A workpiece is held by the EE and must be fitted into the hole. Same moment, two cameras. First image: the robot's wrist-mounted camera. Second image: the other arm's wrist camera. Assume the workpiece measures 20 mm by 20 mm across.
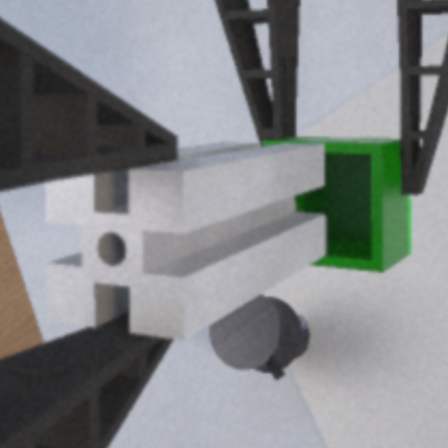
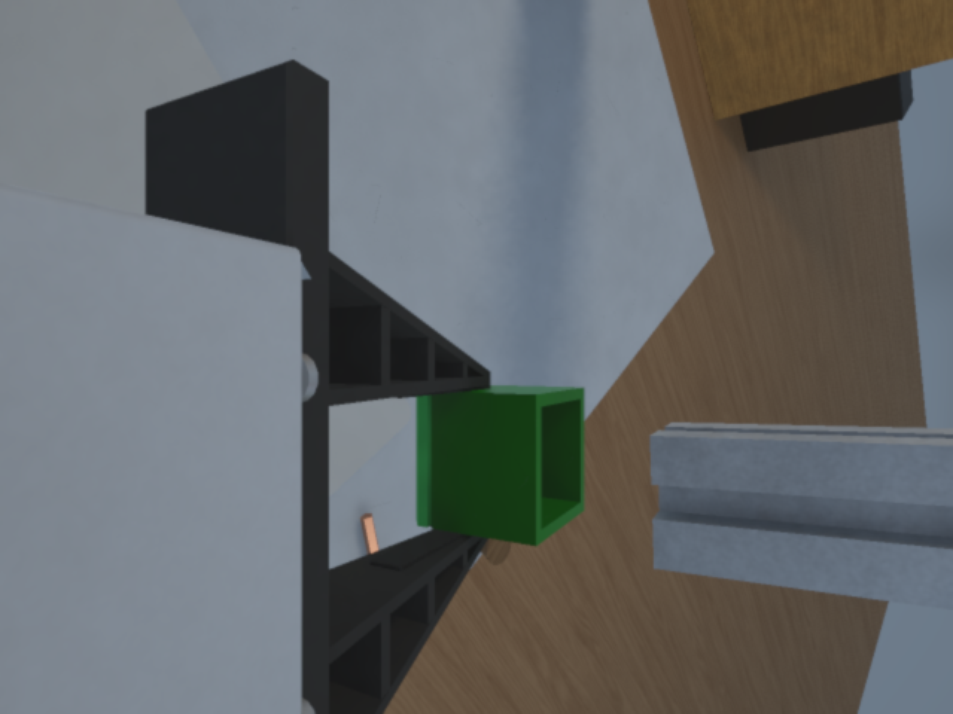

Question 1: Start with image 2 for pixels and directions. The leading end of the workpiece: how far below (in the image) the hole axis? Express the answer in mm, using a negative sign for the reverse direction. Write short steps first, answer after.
Tip at [663, 488], hole at [562, 458]
Gap along the axis ≈ 18.8 mm
Pushed straight in, it lands at [556, 477]
Its miss has a component of 18.9 px toward the bottom of the picture
Scale that way ≈ 5.5 px/mm
Offset = 18.9 / 5.5 = 3.4 mm
Answer: 3.4

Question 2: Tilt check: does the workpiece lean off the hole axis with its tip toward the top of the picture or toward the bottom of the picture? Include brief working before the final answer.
Tip at [663, 488]
30 mm back along its center line: [883, 505]
If it were straight, that would be at [883, 512]
The difference has a component of 7.1 px toward the top of the picture
At about 7.26 px/mm, that's 7.1 / 7.26 = 1.0 mm
Its rear end leans asin(1.0 / 30) = 2° that way, so its tip points toward the bottom of the picture
Answer: Down

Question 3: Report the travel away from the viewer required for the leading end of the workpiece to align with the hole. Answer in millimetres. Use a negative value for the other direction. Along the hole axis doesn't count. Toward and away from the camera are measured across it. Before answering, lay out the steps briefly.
Image 2: tip at [663, 488], hole at [562, 458]
Image 1: tip at [272, 196], hole at [320, 204]
Let g be the gap along the axis, d the offset away from image 2's camera, and s the offset downward in image 2
s ≈ 3.4 mm
In image 2 it looks 16.9 mm out along the axis: 0.94 g + 0.34 d - 0.01 s = 16.9
In image 1 it looks -3.9 mm across the axis (down is positive): 0.85 d - 0.53 s = -3.9
Solving: g = 18.9 mm, d = -2.5 mm
Answer: 2.5

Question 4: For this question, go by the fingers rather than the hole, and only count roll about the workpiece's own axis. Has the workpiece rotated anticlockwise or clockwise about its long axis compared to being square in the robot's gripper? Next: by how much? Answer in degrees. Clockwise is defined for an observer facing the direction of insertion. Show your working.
Across its tip, its midline runs from [661, 428] to [665, 548]
Square in the fingers, that would run from [661, 428] to [665, 548]
So it's rolled about 0°
Answer: 0°
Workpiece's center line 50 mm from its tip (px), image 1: [139, 240]
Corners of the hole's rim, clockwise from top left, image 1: [272, 151], [371, 153], [372, 260], [272, 251]
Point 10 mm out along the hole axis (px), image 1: [303, 209]
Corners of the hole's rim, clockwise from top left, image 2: [541, 406], [580, 398], [580, 502], [541, 529]
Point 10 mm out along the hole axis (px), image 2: [615, 463]
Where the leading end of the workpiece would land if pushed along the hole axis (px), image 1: [306, 187]

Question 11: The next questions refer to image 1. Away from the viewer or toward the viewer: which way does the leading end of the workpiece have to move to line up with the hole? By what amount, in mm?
Toward, 1.7 mm

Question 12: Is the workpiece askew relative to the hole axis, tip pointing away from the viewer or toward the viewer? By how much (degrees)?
Away, 1°
